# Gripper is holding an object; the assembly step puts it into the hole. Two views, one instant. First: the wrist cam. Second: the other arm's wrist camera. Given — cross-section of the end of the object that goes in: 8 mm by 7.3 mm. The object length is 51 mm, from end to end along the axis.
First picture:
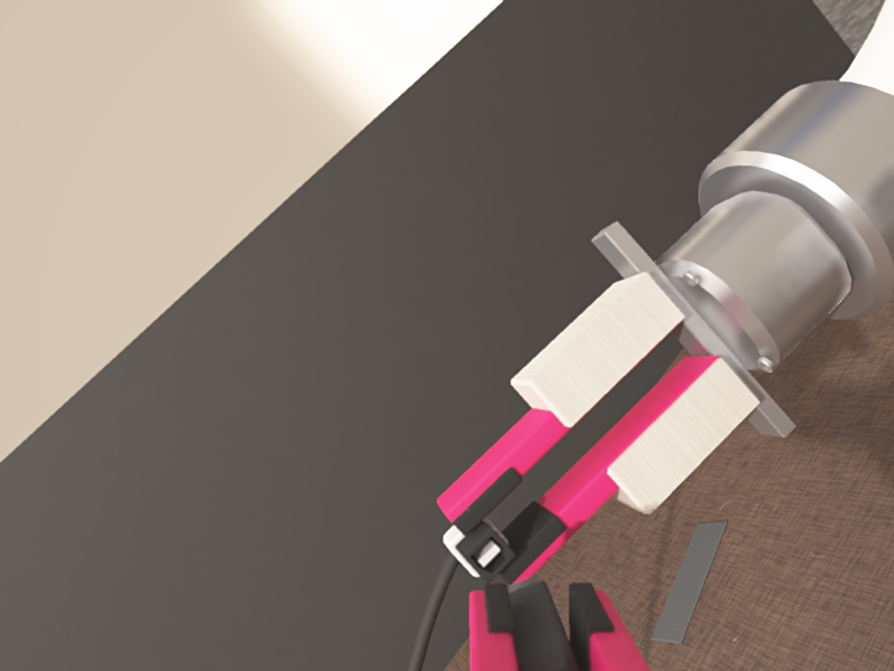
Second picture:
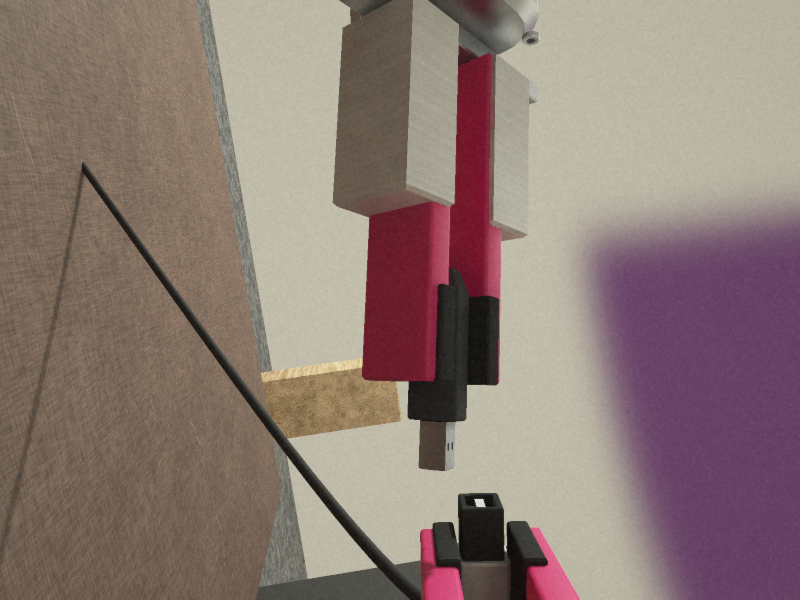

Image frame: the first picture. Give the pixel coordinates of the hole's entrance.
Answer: (490, 556)
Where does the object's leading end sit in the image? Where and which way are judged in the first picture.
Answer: (528, 592)
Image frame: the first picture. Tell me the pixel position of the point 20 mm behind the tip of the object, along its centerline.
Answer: (537, 625)
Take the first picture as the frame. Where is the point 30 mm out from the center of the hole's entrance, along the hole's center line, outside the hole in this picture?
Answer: (520, 585)
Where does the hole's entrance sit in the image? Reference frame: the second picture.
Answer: (480, 500)
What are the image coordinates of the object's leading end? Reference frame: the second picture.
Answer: (435, 468)
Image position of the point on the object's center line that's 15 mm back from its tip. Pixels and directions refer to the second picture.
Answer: (437, 408)
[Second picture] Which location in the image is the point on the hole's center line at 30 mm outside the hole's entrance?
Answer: (478, 383)
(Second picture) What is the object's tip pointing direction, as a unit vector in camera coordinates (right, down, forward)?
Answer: [-0.04, 0.99, -0.15]
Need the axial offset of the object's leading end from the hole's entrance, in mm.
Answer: 8.7
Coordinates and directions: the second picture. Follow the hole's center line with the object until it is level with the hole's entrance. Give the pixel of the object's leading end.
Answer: (436, 502)
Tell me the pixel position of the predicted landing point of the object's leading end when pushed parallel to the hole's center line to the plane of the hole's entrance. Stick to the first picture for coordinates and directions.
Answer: (519, 583)
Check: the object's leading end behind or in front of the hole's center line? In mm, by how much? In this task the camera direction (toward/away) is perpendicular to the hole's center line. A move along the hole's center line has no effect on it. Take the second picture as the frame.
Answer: 1.7 mm in front
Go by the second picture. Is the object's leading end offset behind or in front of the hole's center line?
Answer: in front
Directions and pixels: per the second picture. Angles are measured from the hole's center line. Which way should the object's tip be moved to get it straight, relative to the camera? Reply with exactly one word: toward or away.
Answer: away
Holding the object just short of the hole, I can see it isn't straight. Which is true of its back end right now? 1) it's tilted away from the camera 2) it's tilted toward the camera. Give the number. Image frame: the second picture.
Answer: 1
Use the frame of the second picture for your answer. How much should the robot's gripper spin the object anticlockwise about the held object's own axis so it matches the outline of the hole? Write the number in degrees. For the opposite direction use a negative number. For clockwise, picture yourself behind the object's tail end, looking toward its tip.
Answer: 21
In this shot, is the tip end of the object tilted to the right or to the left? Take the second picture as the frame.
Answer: It's tilted to the left.
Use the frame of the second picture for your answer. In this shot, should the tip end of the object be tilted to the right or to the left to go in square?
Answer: It should be tilted to the right.
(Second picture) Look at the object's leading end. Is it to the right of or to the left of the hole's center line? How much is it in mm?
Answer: 11.1 mm left
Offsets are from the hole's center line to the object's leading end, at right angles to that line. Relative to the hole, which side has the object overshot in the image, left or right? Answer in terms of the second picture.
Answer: Left
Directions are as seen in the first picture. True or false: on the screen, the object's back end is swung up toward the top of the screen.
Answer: False
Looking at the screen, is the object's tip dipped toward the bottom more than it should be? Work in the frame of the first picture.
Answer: No
